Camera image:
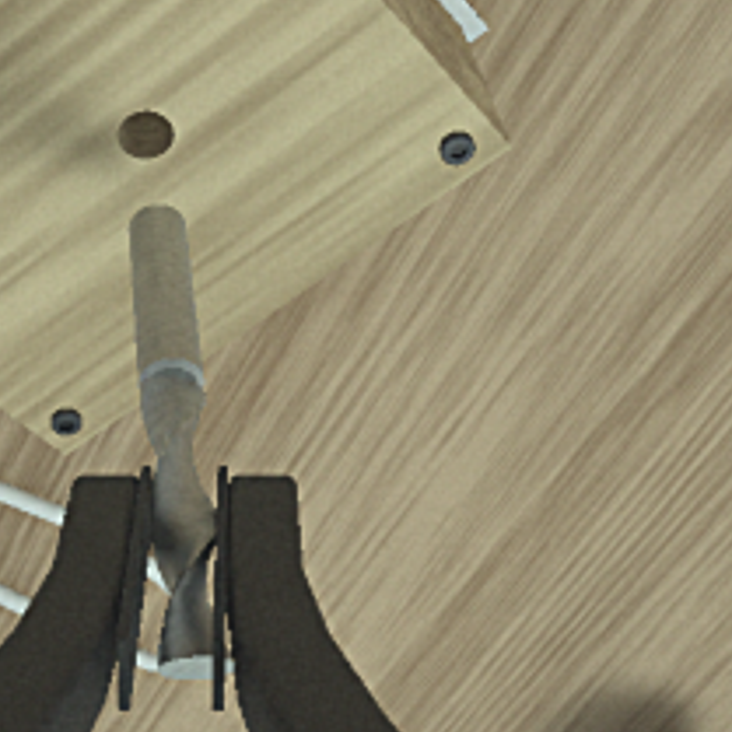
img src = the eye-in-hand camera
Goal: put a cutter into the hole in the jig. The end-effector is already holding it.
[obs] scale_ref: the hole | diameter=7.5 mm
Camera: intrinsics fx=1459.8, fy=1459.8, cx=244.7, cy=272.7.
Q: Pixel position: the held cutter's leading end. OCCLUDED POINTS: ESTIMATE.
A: (157, 224)
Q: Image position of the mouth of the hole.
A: (146, 135)
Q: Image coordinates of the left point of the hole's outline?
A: (117, 137)
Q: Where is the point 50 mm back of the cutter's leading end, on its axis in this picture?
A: (183, 519)
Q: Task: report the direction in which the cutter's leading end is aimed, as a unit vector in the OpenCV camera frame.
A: [-0.10, -0.61, 0.79]
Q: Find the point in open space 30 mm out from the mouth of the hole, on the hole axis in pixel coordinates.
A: (155, 277)
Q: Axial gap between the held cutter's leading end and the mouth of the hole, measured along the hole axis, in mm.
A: 13.8 mm
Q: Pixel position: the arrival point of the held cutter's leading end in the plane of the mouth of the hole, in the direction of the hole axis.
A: (152, 163)
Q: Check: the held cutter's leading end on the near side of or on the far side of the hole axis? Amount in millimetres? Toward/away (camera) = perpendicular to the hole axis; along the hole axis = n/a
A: Far side, 4.4 mm
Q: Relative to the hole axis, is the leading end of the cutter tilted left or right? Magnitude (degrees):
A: Left, 1°
